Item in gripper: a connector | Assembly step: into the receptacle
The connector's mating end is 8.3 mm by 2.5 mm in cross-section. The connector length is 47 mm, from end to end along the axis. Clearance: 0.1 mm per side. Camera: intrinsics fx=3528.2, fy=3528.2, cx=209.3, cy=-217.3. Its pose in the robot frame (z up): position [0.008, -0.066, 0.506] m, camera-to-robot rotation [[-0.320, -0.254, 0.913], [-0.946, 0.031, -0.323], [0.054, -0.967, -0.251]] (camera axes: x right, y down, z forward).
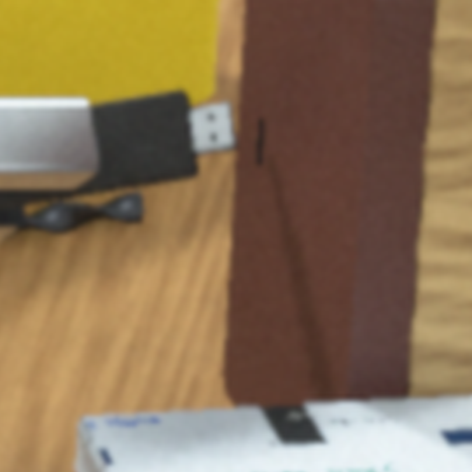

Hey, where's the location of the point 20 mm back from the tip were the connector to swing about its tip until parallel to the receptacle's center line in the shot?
x=119, y=133

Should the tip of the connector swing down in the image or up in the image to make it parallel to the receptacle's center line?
down

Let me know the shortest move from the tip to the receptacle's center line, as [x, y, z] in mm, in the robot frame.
[-1.6, 0.0, -2.5]

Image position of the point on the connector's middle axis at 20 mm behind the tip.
x=116, y=145

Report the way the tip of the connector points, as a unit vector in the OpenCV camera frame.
[0.98, -0.17, -0.12]

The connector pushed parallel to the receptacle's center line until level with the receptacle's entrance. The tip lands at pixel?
x=258, y=124

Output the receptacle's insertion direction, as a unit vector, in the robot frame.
[0.00, -1.00, 0.00]

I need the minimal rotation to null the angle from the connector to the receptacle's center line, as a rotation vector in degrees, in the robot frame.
[15, 0, 23]

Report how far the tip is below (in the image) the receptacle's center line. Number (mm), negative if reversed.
-2.9

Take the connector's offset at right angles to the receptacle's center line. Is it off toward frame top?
Yes

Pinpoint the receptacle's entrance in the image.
x=260, y=142

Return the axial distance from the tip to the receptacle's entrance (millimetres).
4.4 mm

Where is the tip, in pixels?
x=233, y=126

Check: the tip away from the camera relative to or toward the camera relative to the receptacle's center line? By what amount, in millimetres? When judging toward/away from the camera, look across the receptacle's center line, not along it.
away, 0.6 mm

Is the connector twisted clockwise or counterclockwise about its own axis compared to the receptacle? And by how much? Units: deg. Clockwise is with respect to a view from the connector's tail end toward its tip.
Can't tell exactly from this view: somewhere between 27 deg counterclockwise and 60 deg counterclockwise. A closer look or another angle would help.

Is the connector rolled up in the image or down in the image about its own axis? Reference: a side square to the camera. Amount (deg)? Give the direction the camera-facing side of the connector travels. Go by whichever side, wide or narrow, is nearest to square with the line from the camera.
Can't tell exactly from this view: probably between 42 deg up and 9 deg up. I'd look again from closer, or from another side.

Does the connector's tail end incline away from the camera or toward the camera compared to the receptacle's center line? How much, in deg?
away, 27 deg

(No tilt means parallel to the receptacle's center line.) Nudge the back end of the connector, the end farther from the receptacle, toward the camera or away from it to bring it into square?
Toward the camera
